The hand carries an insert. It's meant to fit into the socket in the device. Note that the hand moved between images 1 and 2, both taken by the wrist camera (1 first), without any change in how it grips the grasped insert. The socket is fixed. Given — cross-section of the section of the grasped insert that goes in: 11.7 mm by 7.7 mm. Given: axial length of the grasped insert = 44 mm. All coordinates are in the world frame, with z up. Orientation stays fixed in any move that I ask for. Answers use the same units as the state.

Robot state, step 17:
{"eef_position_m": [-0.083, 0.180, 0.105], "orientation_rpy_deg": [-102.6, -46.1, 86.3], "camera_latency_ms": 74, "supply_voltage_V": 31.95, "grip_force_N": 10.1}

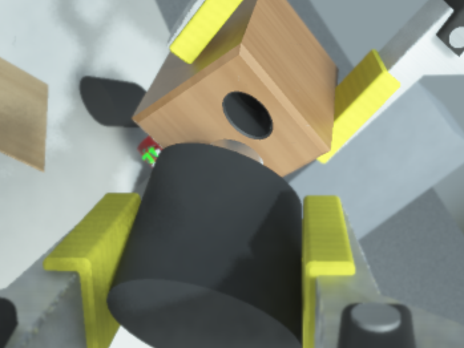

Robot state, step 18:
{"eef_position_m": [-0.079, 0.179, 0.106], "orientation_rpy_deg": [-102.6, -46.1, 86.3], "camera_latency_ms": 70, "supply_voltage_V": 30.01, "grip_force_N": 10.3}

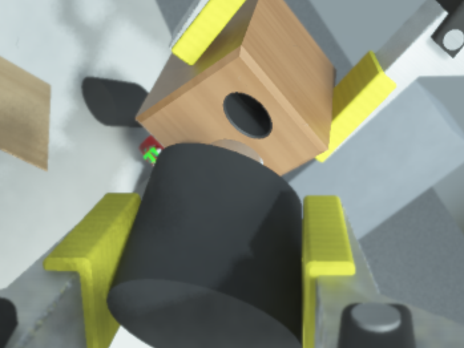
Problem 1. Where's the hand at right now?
[-0.079, 0.179, 0.106]
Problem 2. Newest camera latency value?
70 ms
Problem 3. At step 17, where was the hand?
[-0.083, 0.180, 0.105]
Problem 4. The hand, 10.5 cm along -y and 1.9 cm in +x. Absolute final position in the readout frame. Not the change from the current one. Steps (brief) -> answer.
Now at [-0.079, 0.179, 0.106]
Move by [0.019, -0.105, 0.000]
x: -0.079 + 0.019 = -0.060
y: 0.179 - 0.105 = 0.074
z: 0.106 + 0.000 = 0.106
Final answer: [-0.060, 0.074, 0.106]
